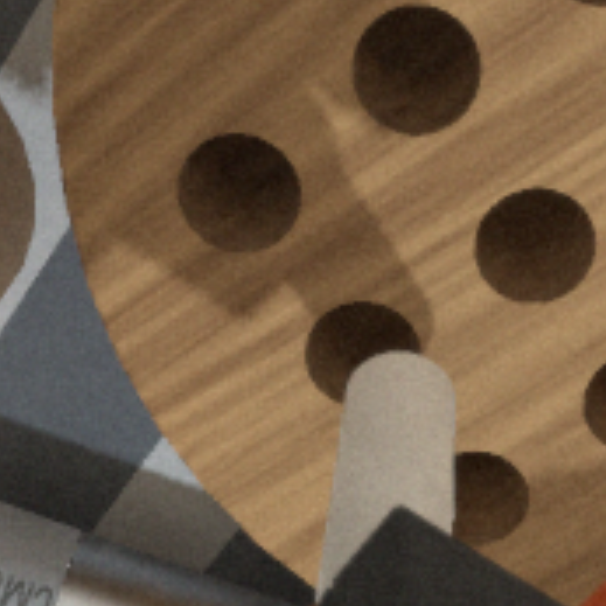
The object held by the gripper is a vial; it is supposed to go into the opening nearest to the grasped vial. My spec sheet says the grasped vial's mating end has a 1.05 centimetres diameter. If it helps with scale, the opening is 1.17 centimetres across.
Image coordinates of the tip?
(400, 394)
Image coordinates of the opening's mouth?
(363, 355)
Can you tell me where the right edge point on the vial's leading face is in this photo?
(449, 397)
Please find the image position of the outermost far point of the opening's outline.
(361, 408)
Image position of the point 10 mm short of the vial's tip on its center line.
(395, 453)
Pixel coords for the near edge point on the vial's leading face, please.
(402, 351)
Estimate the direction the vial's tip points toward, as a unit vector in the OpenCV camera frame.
[0.04, -0.57, 0.82]
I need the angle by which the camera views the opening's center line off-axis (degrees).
25
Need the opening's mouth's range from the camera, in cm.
14.0 cm
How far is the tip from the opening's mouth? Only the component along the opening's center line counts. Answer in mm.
6.9 mm
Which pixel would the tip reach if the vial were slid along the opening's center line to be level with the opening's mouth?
(400, 363)
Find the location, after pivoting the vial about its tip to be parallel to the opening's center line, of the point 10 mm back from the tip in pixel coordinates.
(400, 444)
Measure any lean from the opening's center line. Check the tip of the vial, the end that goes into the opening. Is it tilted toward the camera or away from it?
Toward the camera
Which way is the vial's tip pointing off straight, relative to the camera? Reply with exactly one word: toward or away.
toward
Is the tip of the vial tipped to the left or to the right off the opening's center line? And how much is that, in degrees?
2° right
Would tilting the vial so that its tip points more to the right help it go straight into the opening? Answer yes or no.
no
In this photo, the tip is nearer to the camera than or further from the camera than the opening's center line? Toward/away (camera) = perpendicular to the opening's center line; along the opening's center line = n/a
further
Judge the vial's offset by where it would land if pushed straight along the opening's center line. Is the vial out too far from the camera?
Yes
